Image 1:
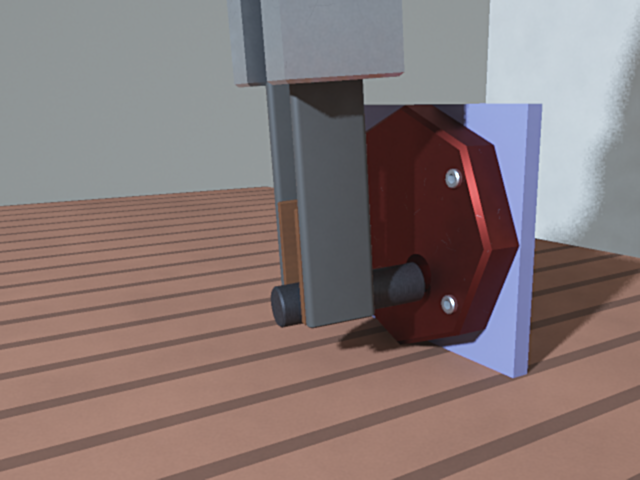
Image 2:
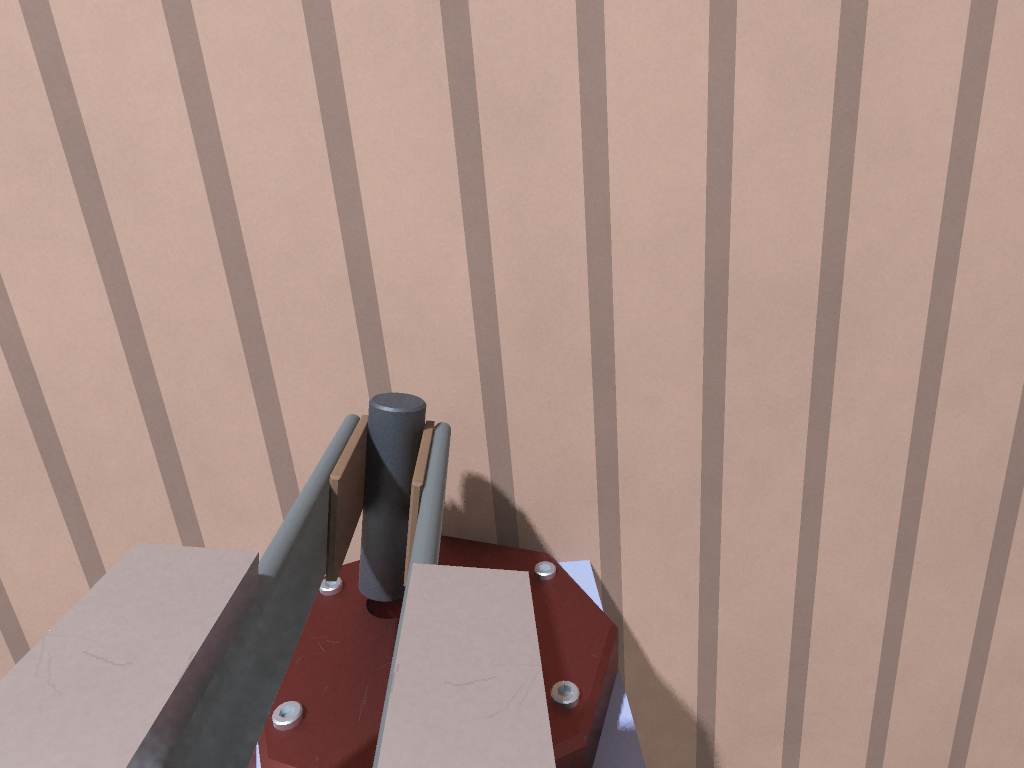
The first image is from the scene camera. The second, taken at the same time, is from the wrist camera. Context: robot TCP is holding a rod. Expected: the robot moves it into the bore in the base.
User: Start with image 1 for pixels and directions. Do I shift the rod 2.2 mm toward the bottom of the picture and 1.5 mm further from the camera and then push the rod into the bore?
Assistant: No. That move goes the wrong way. Swing the rod's back end 10° nearer to the camera, pivoting on its tip. Move the rod 2.2 mm toward the top of the picture and 1.5 mm further from the camera. Then push it straight in.
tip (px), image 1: (416, 281)
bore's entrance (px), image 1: (417, 273)
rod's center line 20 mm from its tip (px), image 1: (356, 292)
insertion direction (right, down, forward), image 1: [0.85, -0.10, 0.51]
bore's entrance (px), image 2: (394, 599)
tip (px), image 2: (385, 587)
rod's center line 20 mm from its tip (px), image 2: (390, 508)
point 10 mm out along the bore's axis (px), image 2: (389, 562)
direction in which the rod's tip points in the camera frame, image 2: [-0.11, 0.96, 0.26]
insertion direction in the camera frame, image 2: [0.05, 0.94, 0.34]
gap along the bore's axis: 2.2 mm
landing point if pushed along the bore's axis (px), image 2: (386, 595)
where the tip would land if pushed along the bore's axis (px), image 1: (421, 280)
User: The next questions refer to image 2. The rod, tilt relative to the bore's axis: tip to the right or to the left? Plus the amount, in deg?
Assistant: 10° left
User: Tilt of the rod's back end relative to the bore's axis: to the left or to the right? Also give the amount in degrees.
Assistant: 10° right
